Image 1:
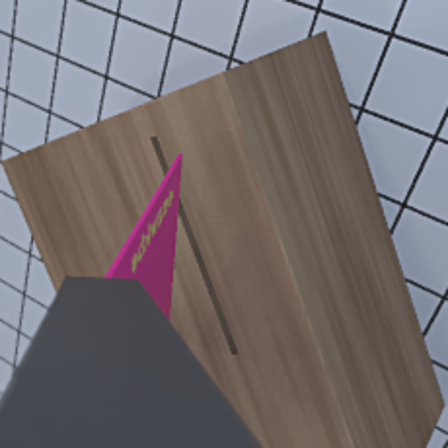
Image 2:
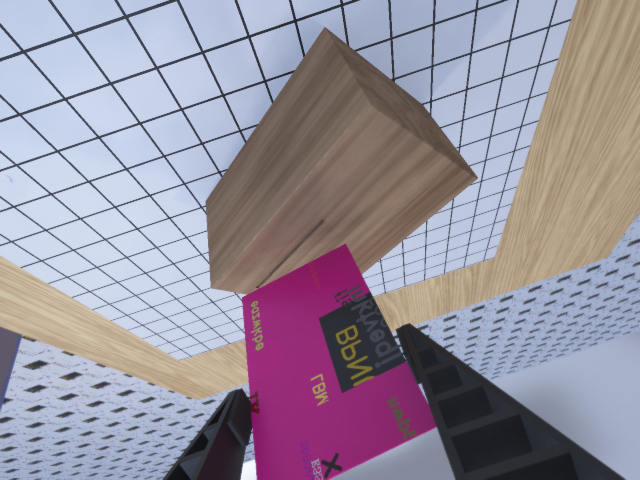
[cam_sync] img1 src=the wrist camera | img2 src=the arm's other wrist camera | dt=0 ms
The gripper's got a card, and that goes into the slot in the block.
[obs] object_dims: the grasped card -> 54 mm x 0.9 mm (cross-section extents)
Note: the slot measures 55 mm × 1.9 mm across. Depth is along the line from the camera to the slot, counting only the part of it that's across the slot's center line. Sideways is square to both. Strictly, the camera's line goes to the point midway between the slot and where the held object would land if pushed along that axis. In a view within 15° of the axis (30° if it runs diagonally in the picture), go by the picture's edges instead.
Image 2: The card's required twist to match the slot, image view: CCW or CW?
CCW
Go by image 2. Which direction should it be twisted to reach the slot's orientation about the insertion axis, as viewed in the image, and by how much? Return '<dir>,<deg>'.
counterclockwise,31
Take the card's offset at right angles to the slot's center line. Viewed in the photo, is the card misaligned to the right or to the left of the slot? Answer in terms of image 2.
Right
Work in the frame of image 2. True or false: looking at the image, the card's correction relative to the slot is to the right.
False
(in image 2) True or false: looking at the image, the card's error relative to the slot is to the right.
True
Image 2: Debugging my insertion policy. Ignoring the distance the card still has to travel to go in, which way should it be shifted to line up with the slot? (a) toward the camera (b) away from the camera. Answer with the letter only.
a
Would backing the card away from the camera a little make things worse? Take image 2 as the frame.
Yes
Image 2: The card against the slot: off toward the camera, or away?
away
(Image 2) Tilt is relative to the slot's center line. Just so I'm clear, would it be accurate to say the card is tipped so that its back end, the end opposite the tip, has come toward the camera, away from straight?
Yes
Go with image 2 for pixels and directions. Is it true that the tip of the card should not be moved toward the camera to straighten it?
No
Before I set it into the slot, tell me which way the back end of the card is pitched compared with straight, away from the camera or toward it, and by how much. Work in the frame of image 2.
Toward the camera by 17°
